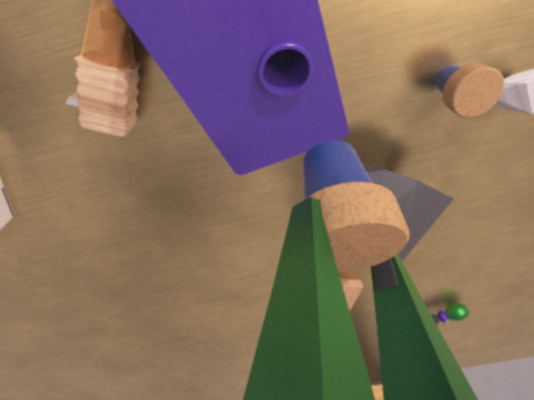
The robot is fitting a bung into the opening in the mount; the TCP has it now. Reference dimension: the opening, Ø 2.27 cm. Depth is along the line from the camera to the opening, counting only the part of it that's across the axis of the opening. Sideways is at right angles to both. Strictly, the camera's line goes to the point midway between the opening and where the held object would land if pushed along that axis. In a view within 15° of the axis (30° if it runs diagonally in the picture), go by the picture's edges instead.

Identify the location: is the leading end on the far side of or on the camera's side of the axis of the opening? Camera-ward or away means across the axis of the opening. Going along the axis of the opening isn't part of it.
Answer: Far side
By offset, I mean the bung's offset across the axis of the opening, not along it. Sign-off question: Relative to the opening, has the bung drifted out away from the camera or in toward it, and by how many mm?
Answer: Out away from the camera, 2.7 mm
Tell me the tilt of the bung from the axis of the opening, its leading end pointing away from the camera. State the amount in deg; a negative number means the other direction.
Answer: -3
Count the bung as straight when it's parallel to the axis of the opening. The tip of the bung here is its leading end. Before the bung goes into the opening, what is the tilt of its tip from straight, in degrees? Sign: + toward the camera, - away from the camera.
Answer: +3°
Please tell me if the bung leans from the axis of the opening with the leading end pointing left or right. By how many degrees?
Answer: Right, 4°
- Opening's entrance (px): (286, 72)
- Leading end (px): (328, 159)
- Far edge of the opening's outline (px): (293, 91)
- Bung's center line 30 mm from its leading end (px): (349, 237)
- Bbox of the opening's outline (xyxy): [262, 48, 309, 93]
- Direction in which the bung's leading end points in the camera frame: [-0.09, -0.77, 0.64]
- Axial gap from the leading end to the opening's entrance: 61.3 mm
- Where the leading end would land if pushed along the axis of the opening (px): (296, 73)
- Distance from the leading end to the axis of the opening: 5.0 mm
